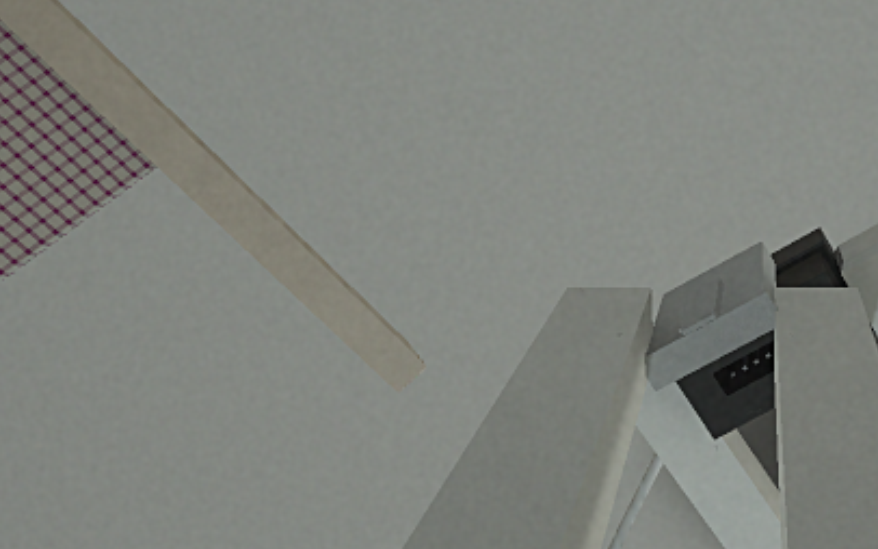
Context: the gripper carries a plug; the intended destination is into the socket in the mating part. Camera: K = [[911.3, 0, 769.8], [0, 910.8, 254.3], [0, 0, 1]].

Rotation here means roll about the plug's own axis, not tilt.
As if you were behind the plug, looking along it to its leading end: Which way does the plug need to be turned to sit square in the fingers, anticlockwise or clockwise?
Clockwise
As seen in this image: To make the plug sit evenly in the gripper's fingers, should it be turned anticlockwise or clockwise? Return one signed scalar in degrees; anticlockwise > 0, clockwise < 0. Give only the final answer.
-30
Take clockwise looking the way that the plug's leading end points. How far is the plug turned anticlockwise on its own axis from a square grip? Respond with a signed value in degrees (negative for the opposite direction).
30
